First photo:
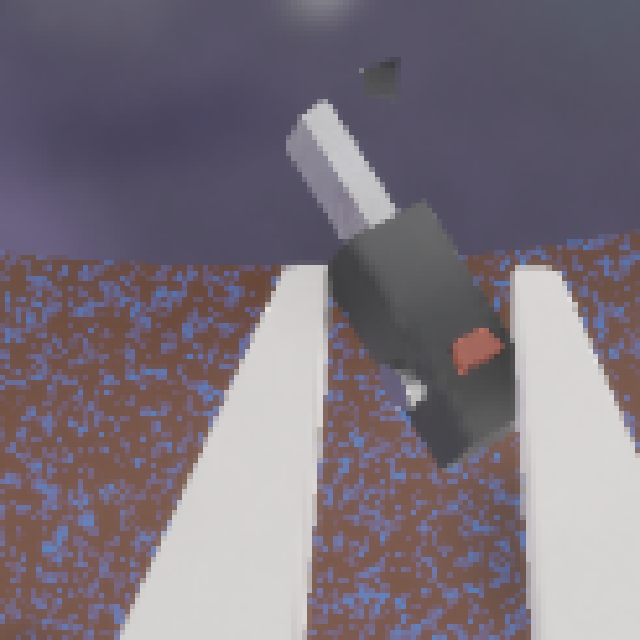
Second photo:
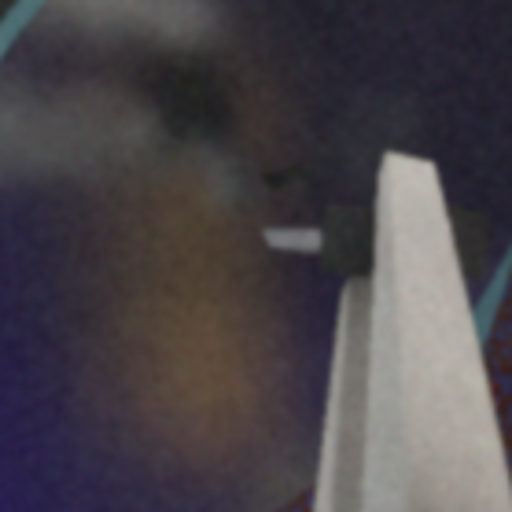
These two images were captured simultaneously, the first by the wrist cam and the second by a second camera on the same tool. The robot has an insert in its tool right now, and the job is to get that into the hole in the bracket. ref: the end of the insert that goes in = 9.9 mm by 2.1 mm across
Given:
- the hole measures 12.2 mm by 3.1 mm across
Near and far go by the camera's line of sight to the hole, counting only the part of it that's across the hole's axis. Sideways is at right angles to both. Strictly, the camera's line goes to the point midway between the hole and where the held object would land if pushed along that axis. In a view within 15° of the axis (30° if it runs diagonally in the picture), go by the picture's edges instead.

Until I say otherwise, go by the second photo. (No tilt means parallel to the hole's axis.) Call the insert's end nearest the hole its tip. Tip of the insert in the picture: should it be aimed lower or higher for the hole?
higher
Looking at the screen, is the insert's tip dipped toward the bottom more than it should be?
Yes
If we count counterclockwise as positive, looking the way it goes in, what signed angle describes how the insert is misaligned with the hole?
-20°
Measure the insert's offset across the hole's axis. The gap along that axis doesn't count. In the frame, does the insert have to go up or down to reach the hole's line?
It has to go up in the frame.
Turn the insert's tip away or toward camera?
toward
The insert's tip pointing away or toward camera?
away
